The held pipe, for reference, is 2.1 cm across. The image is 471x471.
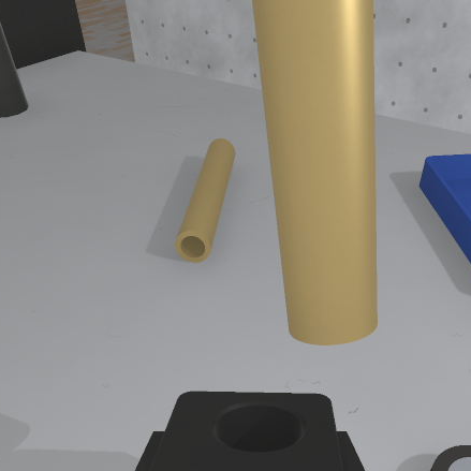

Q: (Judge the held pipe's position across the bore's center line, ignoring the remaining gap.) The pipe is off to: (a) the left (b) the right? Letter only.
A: b
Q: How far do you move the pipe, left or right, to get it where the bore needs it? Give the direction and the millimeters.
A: 17.7 mm left
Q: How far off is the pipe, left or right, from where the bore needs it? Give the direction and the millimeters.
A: 17.7 mm right
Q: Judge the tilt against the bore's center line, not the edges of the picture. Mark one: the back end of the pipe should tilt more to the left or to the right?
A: right
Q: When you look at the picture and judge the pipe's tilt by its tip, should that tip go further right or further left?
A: The tip should go further left.
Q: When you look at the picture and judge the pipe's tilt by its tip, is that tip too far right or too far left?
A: The tip is too far right.
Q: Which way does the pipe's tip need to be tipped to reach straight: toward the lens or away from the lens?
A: Toward the lens, by 3°.
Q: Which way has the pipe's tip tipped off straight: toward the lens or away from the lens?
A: Away from the lens, by 3°.
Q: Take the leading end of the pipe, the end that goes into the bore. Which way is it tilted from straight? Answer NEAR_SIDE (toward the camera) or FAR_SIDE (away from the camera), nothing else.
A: FAR_SIDE
